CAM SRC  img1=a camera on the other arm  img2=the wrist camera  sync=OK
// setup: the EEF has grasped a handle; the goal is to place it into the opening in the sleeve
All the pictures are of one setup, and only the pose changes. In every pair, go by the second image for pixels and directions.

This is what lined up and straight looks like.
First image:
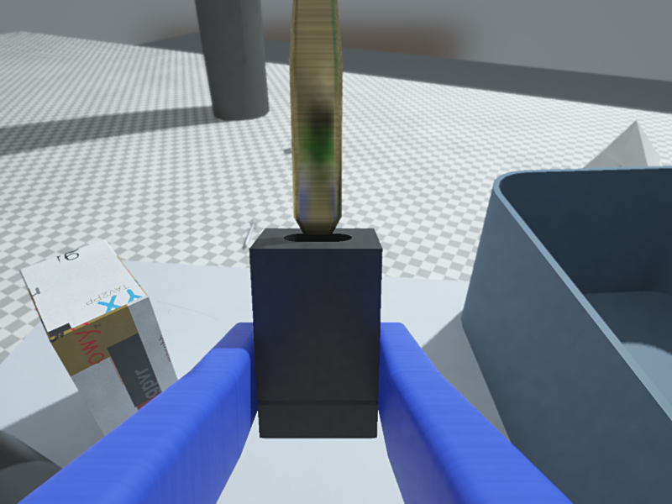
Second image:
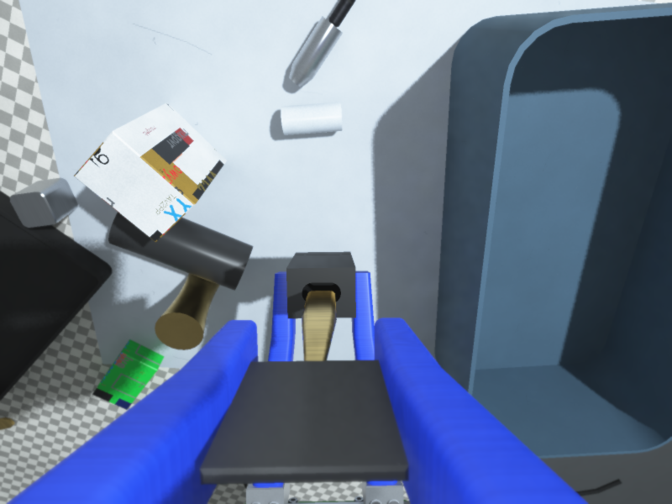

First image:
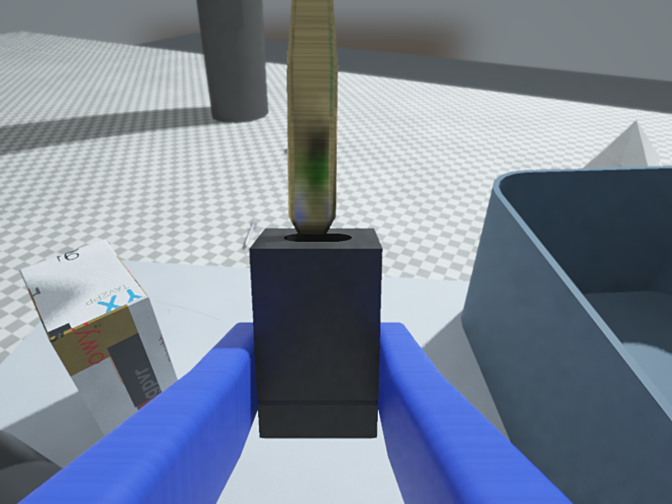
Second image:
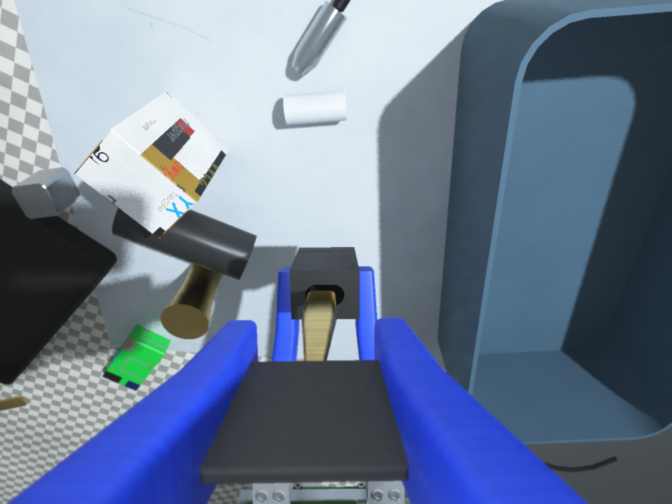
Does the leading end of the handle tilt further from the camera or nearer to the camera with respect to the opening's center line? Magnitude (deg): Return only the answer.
4° further
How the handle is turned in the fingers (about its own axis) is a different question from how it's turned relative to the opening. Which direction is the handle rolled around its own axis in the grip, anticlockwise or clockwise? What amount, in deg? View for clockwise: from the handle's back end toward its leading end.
0°
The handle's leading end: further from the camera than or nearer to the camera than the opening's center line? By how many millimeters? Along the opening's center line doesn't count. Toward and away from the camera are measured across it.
0.7 mm nearer
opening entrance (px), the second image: (324, 295)

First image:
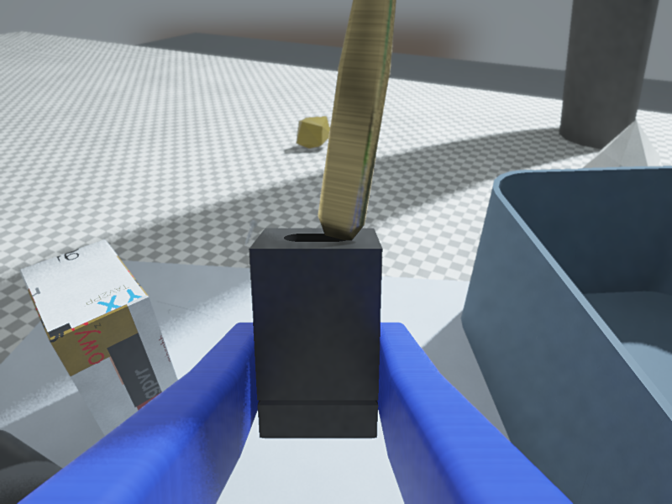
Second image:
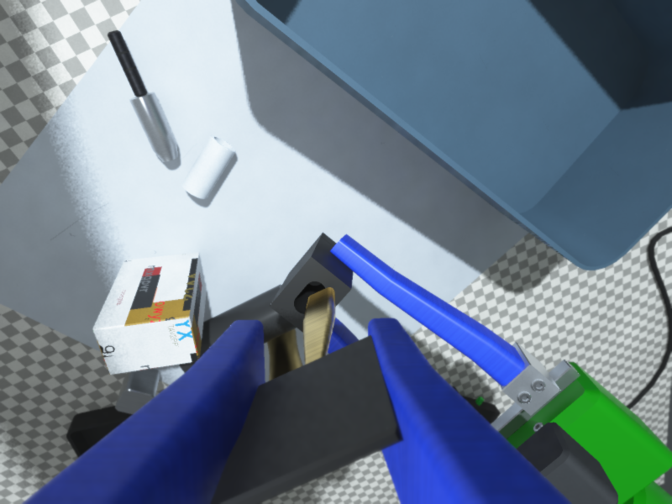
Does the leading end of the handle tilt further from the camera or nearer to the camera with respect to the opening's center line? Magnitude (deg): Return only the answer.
8° further
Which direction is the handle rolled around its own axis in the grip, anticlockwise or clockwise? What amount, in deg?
25° anticlockwise
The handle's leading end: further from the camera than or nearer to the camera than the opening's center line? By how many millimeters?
3.5 mm nearer
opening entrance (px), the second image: (309, 297)

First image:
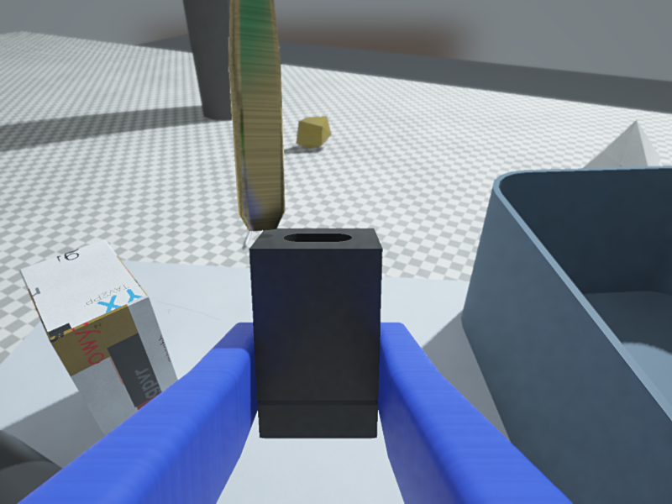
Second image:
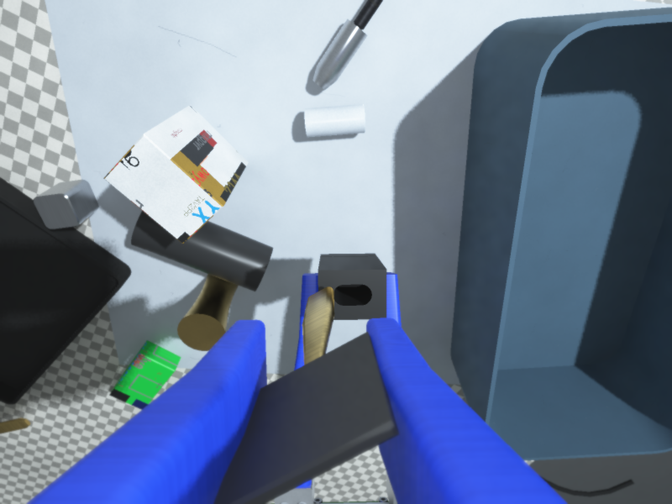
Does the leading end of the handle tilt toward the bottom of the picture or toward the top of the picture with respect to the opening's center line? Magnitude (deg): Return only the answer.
0°
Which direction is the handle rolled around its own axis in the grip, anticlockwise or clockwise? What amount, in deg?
28° anticlockwise
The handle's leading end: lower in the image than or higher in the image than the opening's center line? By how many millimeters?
1.0 mm higher
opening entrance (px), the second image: (352, 295)

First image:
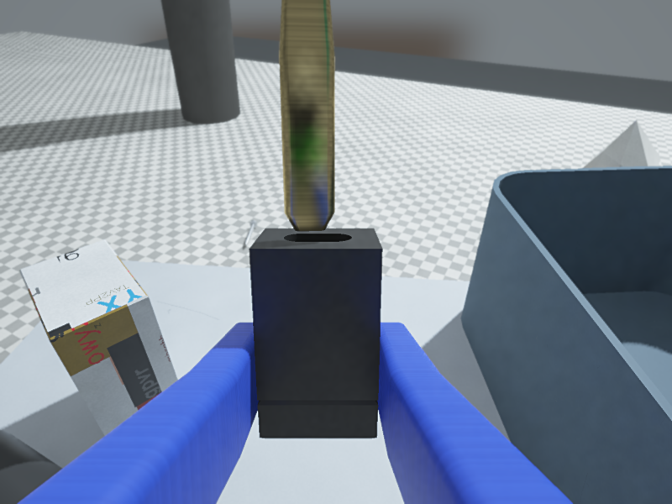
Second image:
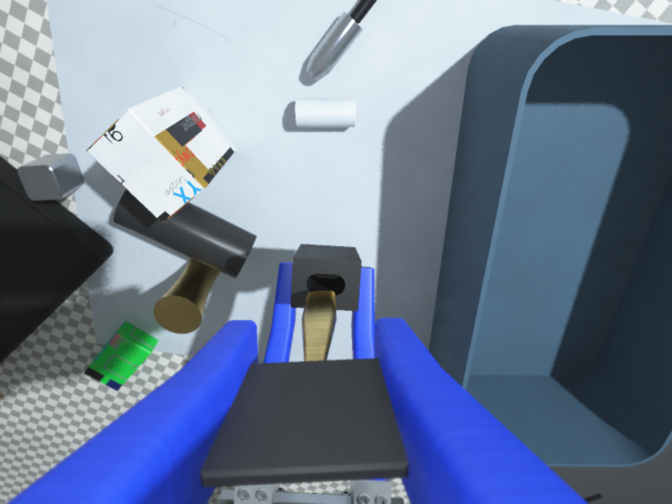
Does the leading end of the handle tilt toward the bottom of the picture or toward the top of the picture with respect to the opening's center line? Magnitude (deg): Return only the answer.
0°
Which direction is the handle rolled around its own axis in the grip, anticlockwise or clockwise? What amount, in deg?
2° anticlockwise
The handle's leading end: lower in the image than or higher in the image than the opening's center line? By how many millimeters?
3.2 mm lower
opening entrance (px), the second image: (325, 284)

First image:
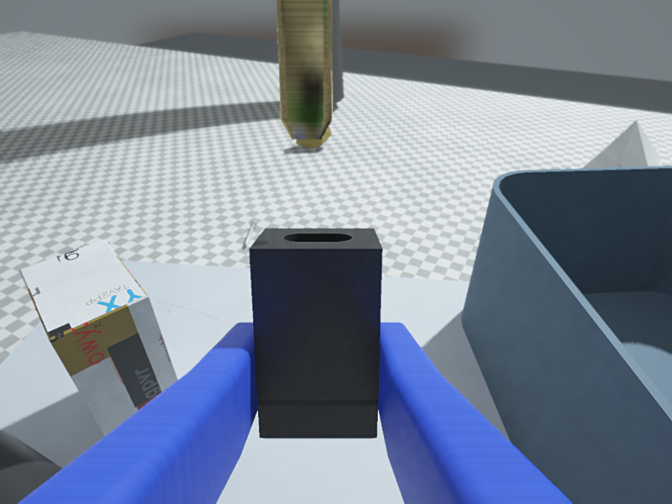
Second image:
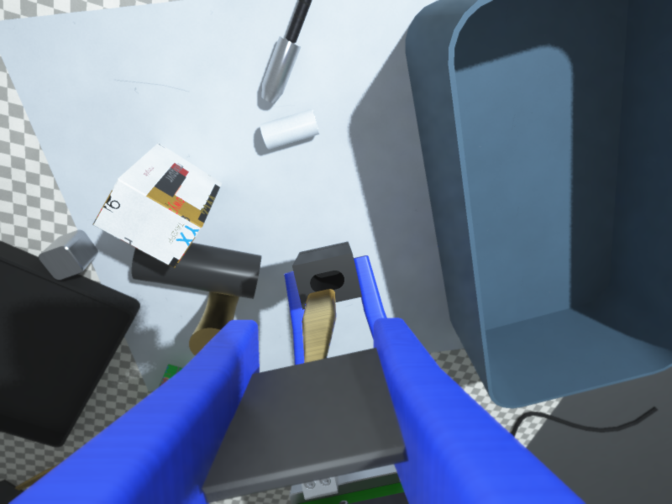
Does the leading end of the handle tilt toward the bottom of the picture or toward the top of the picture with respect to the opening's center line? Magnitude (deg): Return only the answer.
0°
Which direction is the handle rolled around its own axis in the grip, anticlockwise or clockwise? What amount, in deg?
12° anticlockwise
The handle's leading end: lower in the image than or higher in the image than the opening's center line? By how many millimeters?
0.4 mm lower
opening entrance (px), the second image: (327, 281)
